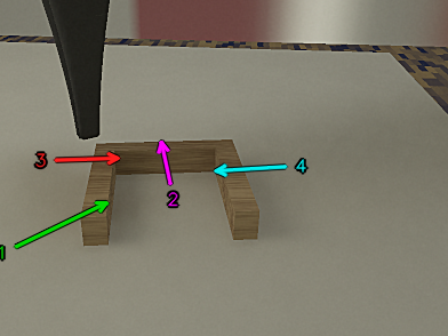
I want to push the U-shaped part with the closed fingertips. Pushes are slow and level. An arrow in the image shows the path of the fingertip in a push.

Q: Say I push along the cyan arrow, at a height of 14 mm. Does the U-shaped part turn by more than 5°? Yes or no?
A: No
